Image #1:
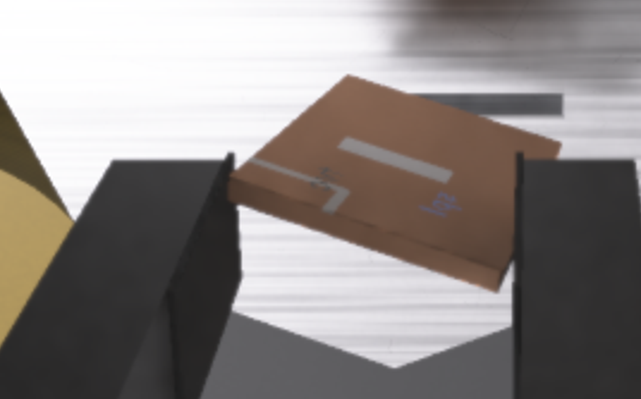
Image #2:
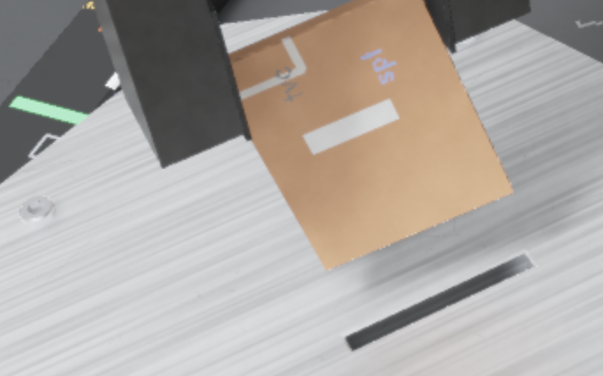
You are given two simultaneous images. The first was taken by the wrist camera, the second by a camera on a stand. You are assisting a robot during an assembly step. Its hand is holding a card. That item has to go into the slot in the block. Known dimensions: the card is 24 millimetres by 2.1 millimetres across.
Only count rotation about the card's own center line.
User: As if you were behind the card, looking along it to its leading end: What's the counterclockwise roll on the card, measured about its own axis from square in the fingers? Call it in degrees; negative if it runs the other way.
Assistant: -15
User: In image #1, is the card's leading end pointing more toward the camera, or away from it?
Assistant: Away
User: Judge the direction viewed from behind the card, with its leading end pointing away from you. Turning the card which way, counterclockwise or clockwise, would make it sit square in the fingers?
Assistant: Counterclockwise
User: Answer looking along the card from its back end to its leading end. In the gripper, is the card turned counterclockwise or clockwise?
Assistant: Clockwise
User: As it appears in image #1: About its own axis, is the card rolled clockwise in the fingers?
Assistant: Yes
